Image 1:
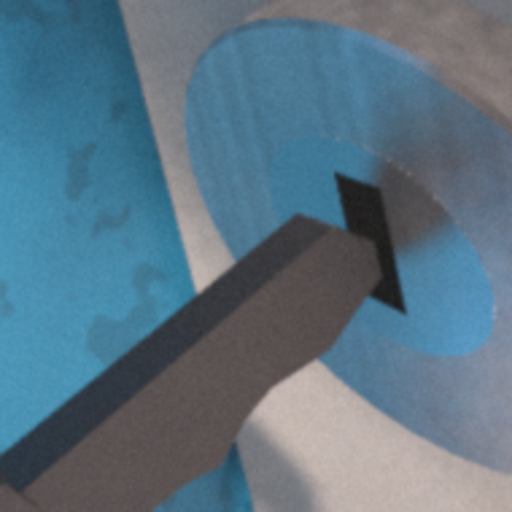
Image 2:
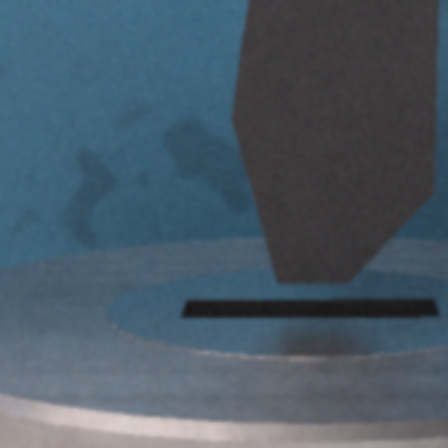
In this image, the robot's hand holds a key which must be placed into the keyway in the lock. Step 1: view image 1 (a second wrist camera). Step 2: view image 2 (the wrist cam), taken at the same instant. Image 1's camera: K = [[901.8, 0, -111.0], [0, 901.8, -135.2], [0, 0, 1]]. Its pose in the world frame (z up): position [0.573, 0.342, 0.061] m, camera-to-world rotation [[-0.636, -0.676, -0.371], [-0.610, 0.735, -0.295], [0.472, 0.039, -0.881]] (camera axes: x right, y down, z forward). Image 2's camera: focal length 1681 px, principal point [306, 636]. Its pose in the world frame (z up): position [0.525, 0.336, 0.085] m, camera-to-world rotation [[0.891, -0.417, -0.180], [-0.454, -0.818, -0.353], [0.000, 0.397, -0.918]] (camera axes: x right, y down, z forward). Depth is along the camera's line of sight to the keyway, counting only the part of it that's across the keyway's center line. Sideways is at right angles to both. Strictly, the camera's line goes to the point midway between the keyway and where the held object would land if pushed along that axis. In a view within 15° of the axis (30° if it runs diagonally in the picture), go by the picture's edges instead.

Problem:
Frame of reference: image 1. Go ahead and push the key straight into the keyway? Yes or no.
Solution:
Yes. It's lined up and straight, so slide it straight in.
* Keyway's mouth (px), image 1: [370, 242]
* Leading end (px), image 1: [359, 251]
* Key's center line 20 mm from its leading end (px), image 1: [118, 465]
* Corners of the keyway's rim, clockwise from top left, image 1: [333, 170], [381, 187], [408, 315], [360, 292]
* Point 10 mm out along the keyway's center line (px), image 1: [262, 337]
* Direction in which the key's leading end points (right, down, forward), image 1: [0.83, -0.35, 0.43]
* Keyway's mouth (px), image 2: [310, 309]
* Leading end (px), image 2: [312, 277]
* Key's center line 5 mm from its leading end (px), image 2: [312, 126]
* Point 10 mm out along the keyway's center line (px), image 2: [309, 2]
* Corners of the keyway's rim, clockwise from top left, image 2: [186, 300], [434, 300], [441, 319], [180, 319]
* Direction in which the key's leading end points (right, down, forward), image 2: [0.01, 0.92, 0.40]
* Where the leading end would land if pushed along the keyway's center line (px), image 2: [312, 309]
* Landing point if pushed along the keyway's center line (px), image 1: [370, 241]

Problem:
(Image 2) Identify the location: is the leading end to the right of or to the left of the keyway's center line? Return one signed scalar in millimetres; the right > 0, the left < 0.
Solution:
0
